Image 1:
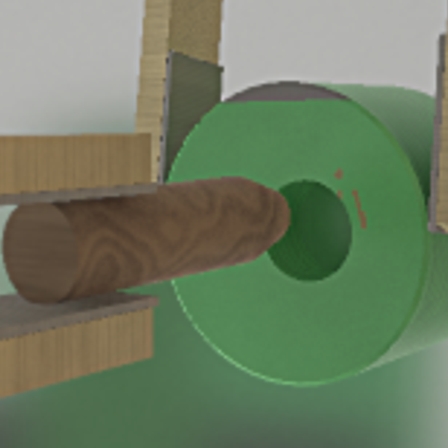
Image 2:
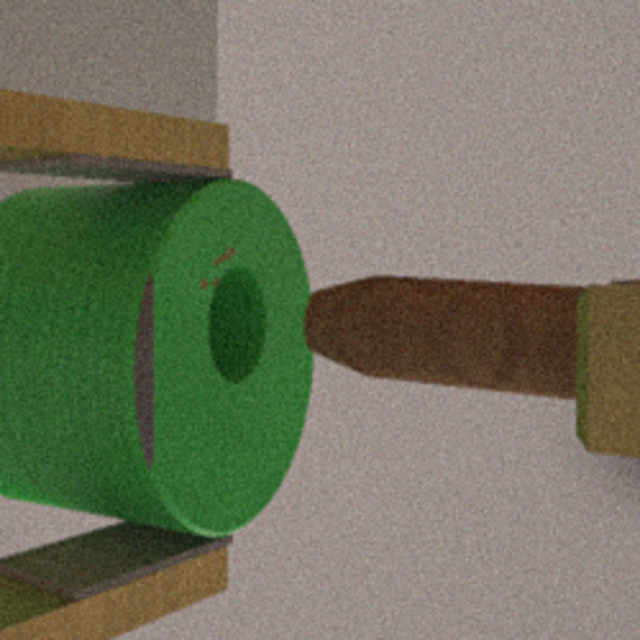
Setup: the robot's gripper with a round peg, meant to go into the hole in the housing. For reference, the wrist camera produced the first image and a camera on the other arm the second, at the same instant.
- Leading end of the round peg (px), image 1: (266, 214)
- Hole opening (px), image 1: (305, 230)
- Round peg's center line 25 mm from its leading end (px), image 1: (187, 227)
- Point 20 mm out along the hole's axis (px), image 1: (253, 239)
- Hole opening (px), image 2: (238, 324)
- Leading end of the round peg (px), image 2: (316, 321)
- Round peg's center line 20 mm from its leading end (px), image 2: (433, 331)
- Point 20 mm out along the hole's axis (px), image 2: (340, 329)
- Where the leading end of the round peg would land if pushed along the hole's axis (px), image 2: (225, 317)
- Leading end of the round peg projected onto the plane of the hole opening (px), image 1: (312, 208)

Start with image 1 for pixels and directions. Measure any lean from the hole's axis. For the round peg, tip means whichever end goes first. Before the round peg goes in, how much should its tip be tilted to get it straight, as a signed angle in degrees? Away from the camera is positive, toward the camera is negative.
+2°

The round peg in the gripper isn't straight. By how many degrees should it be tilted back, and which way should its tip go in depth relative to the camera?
2°, tip away from the camera

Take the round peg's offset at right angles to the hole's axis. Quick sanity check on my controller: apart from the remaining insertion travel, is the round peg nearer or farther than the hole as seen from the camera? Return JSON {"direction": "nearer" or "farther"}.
{"direction": "nearer"}

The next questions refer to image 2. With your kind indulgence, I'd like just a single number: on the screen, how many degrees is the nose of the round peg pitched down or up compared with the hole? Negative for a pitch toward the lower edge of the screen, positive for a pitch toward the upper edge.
+2°
